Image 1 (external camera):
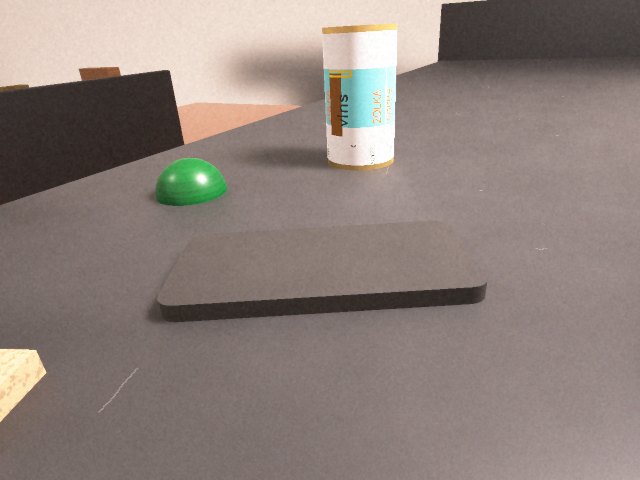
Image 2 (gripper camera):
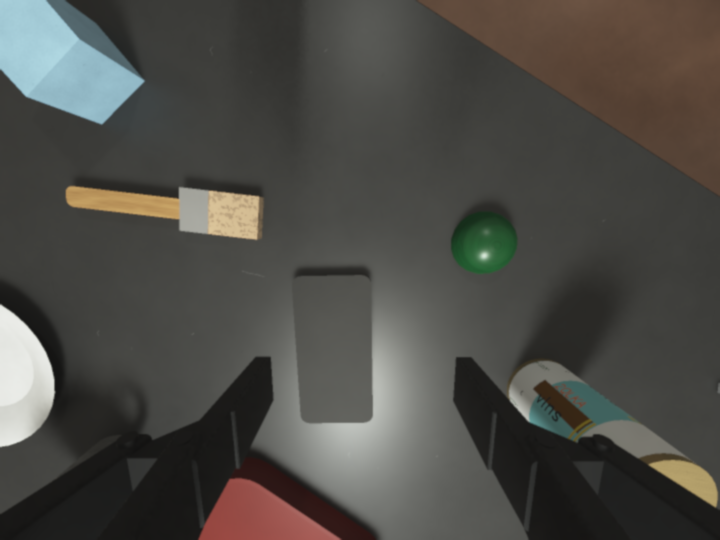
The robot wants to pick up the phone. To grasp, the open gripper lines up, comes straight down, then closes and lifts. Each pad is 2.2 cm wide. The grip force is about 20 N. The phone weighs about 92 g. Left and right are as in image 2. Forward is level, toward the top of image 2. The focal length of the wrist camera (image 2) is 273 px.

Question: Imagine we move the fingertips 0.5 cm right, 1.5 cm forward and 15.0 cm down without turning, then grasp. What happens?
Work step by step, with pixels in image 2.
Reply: Open fingertips: [326, 278] and [410, 277]
Their height above the table: 0.1 cm
Way in: a finger hits the phone at [324, 275].
Answer: A finger hits the phone on the way in.

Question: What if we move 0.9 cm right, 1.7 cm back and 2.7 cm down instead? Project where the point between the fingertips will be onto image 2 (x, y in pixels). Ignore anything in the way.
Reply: [379, 378]

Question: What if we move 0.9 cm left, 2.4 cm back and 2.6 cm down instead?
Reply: [347, 391]

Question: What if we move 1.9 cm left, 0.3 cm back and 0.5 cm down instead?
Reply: [323, 377]

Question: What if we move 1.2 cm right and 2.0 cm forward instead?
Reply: [391, 336]
